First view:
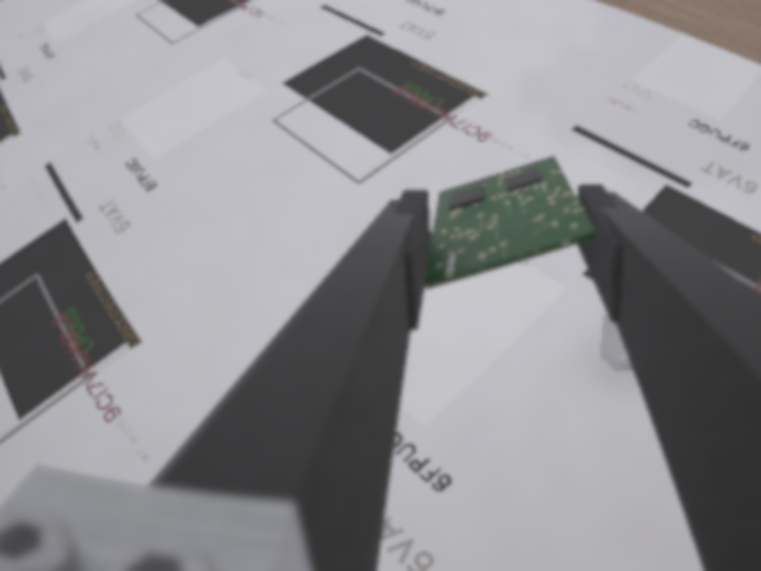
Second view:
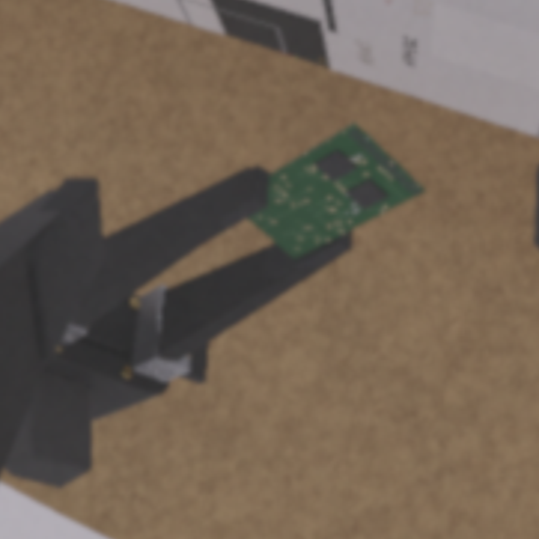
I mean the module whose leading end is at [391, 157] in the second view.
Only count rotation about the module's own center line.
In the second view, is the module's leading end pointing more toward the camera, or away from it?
toward

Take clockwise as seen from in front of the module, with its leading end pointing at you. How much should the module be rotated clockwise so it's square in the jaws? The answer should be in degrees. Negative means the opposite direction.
-16

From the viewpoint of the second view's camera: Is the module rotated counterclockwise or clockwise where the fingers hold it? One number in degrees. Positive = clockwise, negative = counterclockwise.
16

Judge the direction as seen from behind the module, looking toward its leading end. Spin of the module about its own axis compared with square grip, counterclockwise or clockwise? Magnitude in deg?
counterclockwise, 16°
